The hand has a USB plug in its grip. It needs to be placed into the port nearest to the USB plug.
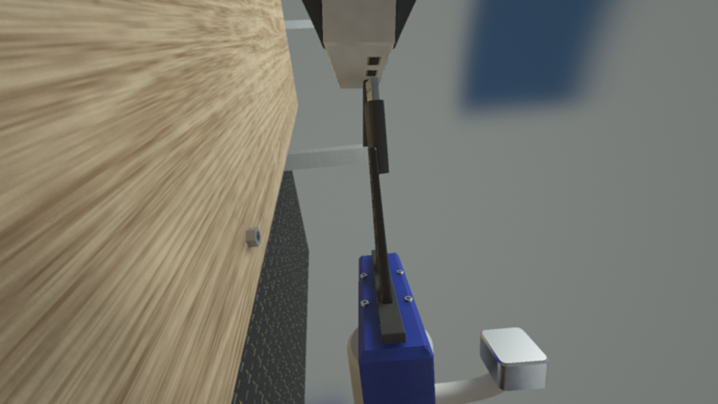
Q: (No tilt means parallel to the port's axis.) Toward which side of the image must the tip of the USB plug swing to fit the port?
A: Right
